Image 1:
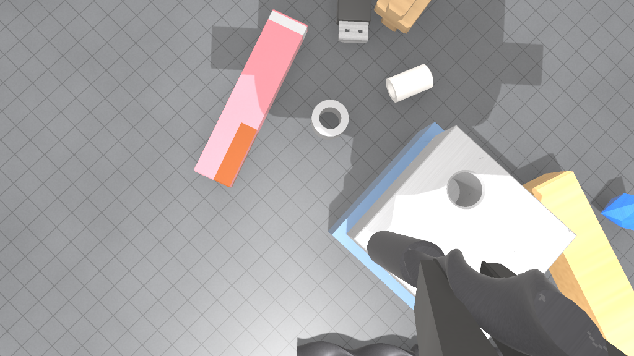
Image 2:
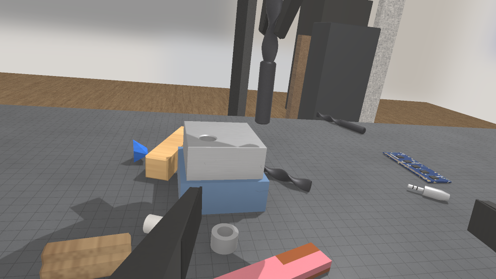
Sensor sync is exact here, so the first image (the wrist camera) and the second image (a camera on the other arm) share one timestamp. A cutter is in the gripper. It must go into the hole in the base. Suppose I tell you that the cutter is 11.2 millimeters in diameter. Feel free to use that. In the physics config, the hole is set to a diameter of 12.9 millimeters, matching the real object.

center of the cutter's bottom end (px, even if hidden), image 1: (383, 247)
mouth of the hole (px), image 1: (466, 189)
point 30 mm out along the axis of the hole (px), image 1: (502, 186)
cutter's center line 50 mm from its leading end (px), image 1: (433, 269)
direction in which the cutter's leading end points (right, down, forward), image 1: [-0.07, 0.06, 1.00]
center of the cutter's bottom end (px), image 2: (262, 122)
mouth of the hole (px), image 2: (207, 137)
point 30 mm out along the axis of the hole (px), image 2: (210, 98)
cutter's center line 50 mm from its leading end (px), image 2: (269, 51)
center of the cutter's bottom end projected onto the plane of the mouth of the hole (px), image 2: (259, 144)
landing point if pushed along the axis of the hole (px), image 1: (374, 243)
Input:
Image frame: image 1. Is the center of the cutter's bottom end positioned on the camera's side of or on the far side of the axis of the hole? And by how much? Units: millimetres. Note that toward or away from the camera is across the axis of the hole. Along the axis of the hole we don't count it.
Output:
camera's side, 32.1 mm
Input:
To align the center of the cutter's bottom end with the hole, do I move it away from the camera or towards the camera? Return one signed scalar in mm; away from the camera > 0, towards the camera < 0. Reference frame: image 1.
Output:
32.1
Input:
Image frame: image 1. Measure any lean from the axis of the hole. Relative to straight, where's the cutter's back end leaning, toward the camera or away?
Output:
It's leaning away from the camera.
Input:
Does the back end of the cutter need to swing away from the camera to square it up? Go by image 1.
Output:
No
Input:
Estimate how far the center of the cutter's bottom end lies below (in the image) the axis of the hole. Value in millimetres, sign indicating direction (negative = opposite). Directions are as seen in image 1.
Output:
22.5
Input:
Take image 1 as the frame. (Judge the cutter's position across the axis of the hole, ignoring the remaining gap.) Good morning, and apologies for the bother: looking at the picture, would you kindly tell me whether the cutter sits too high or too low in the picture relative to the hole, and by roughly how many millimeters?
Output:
Too low, by 22.5 mm
